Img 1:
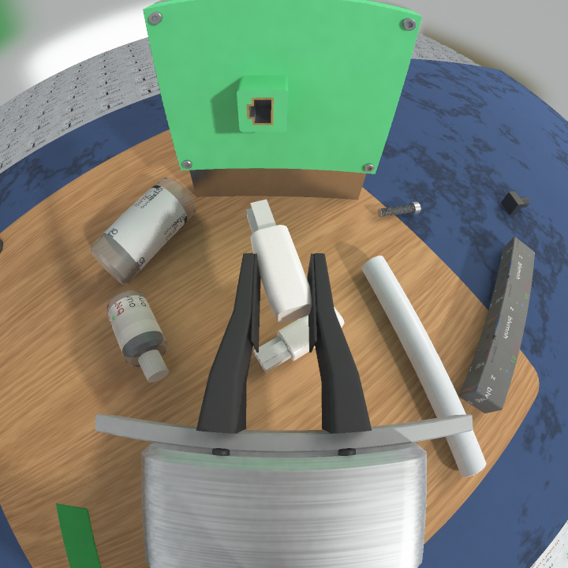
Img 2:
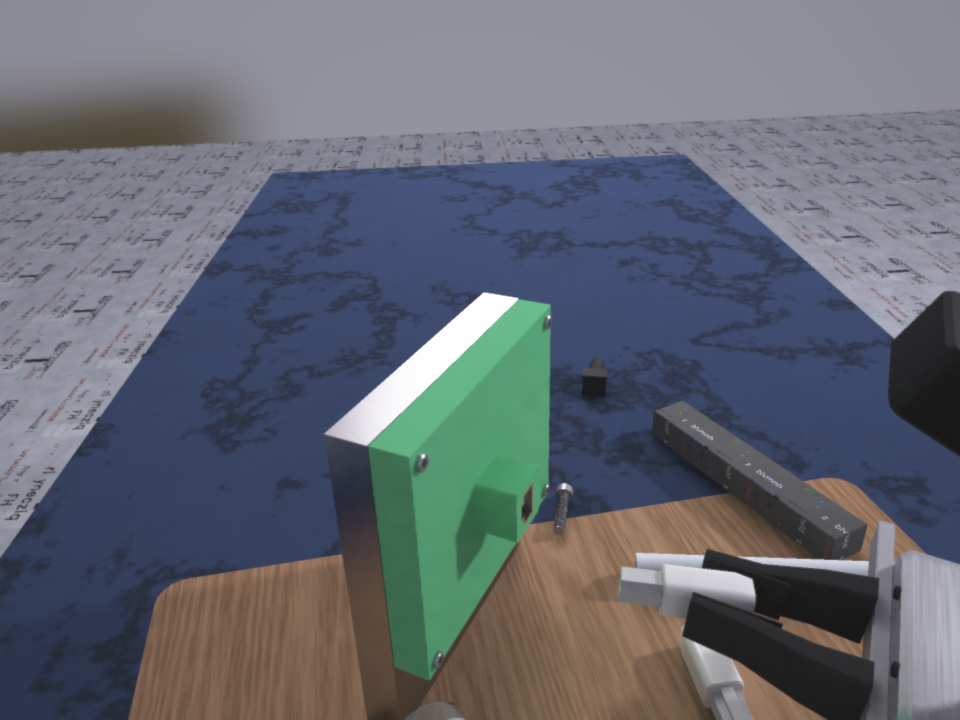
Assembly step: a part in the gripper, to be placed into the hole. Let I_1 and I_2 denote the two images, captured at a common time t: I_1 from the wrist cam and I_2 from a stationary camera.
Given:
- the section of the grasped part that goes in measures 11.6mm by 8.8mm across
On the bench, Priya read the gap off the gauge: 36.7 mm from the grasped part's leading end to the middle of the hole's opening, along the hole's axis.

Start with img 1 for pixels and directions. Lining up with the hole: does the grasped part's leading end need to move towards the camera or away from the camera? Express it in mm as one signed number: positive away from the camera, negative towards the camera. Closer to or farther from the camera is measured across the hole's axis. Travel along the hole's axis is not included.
-25.5
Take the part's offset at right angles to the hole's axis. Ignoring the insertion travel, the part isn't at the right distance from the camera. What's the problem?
It's too far from the camera.
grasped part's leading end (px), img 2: [619, 584]
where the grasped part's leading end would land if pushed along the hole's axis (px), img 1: [263, 156]
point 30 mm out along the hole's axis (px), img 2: [605, 525]
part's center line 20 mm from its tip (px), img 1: [272, 249]
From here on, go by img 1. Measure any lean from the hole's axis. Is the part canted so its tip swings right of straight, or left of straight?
Left
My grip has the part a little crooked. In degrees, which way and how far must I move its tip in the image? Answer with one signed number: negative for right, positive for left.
-17.4°
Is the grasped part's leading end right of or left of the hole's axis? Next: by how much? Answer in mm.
2.1 mm right
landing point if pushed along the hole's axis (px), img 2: [528, 555]
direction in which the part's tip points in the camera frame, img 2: [-0.99, -0.08, 0.13]
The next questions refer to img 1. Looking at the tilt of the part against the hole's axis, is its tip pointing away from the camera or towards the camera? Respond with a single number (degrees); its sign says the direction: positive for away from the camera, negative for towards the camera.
-1.3
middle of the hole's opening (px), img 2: [528, 504]
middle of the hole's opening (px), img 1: [262, 111]
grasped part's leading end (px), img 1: [259, 209]
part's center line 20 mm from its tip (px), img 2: [674, 591]
